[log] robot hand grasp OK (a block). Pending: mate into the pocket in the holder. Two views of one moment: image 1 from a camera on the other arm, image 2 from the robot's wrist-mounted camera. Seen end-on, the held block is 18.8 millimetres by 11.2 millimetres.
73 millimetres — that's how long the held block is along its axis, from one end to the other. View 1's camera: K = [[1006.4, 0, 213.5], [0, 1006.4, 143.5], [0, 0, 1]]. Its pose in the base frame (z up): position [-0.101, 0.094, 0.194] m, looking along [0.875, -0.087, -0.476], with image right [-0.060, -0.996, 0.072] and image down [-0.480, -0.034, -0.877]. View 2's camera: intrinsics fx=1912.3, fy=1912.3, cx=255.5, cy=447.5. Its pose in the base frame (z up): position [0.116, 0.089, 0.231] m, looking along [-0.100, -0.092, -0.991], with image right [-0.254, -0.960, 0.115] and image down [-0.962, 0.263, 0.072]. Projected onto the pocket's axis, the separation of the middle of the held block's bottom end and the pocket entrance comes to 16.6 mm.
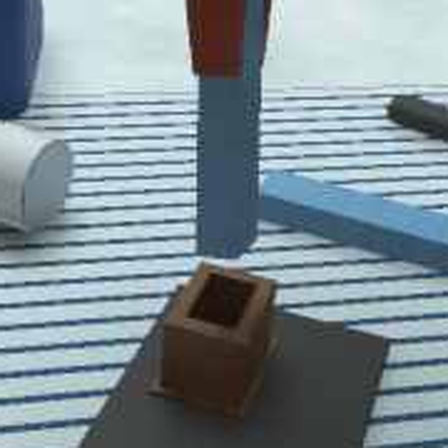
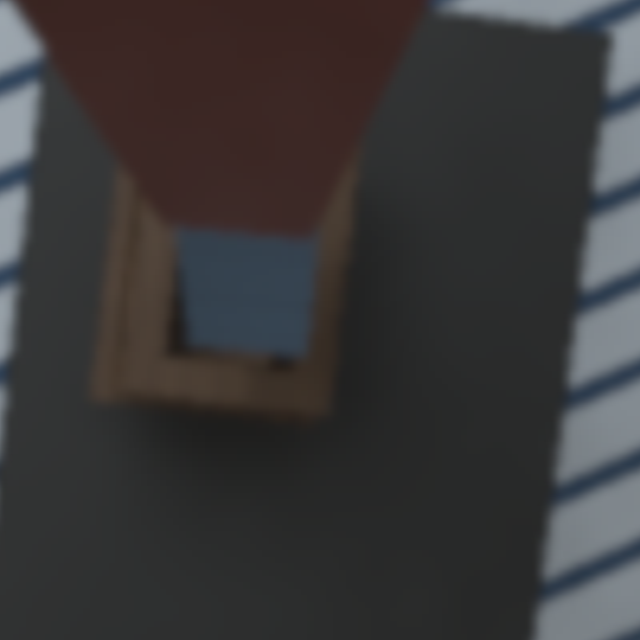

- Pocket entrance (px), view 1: (222, 300)
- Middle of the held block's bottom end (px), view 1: (227, 249)
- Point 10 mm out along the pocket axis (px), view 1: (225, 269)
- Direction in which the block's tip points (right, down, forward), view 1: [-0.02, 0.98, 0.19]
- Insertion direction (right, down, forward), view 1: [-0.07, 0.88, 0.48]
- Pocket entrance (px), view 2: (240, 263)
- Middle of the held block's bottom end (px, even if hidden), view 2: (258, 259)
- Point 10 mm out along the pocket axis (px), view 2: (251, 261)
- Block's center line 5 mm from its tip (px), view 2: (258, 243)
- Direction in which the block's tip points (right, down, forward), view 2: [0.00, 0.21, 0.98]
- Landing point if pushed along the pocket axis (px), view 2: (240, 263)
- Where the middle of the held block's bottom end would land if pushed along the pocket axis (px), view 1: (222, 300)

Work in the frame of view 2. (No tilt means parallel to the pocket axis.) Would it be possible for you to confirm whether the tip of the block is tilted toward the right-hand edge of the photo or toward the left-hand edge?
It is tilted toward the right-hand edge.

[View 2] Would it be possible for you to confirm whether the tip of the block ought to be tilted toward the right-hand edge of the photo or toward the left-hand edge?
It ought to be tilted toward the left-hand edge.

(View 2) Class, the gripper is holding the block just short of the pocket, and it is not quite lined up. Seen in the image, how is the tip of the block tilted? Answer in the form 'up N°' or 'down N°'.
down 16°

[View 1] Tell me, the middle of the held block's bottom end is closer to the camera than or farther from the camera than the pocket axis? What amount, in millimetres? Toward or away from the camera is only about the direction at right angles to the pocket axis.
0.0 mm

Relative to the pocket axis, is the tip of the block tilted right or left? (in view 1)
Right
